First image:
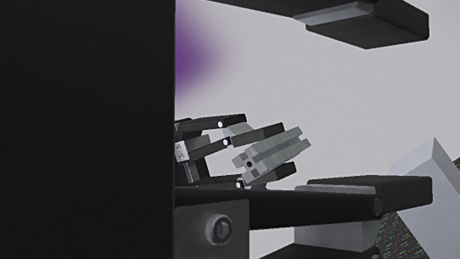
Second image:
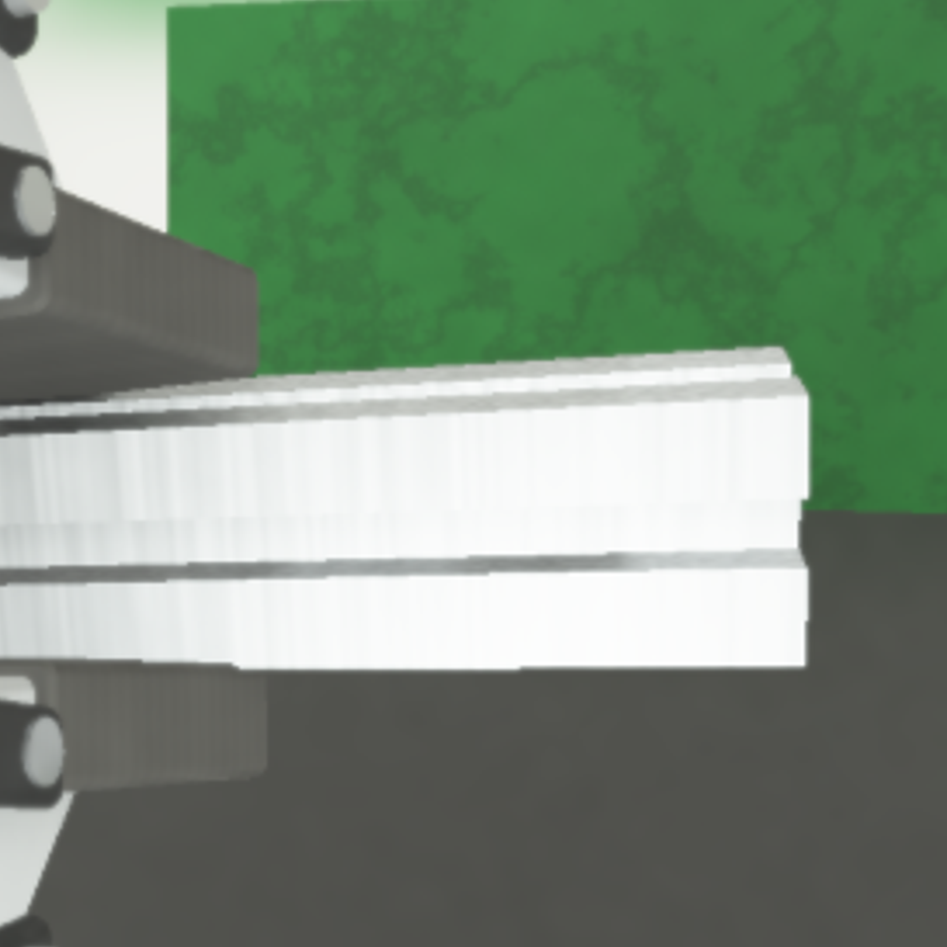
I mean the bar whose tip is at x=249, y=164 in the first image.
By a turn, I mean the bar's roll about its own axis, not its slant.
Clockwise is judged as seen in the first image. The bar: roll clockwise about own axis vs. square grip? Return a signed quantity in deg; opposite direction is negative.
-19
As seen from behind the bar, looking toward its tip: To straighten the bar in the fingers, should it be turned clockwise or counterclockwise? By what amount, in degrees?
counterclockwise, 19 degrees
